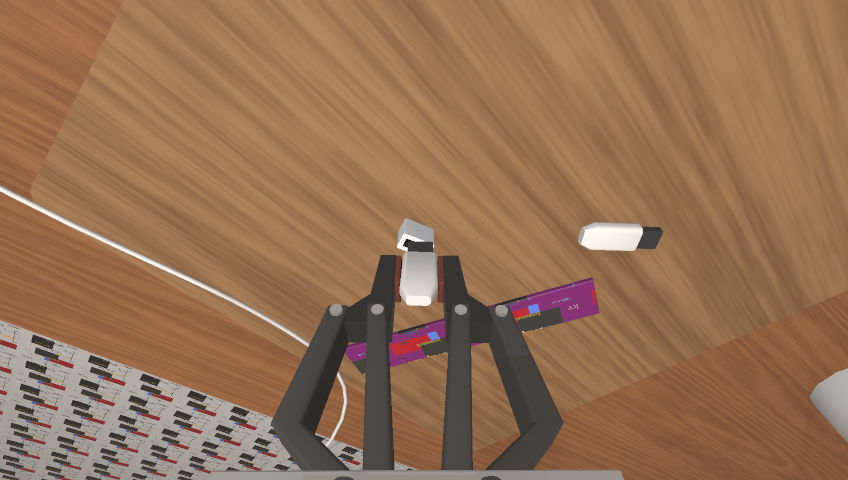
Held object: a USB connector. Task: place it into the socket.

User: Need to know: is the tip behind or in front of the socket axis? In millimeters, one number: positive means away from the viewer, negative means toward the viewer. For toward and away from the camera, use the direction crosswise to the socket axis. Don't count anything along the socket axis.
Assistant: -7.6

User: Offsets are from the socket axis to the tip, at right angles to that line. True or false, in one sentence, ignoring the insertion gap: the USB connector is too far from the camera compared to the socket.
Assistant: False, it is not too far from the camera.

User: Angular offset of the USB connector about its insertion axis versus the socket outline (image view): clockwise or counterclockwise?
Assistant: counterclockwise

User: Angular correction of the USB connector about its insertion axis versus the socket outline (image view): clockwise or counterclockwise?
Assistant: clockwise

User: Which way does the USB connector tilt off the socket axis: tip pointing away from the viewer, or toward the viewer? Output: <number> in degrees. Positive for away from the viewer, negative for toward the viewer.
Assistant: 5
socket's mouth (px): (415, 246)
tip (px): (420, 245)
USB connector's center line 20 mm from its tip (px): (419, 268)
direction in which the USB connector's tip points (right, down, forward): [0.01, -0.51, 0.86]
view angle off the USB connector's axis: 31 degrees
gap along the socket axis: 9.6 mm
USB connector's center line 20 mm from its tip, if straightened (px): (420, 271)
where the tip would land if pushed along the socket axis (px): (420, 234)
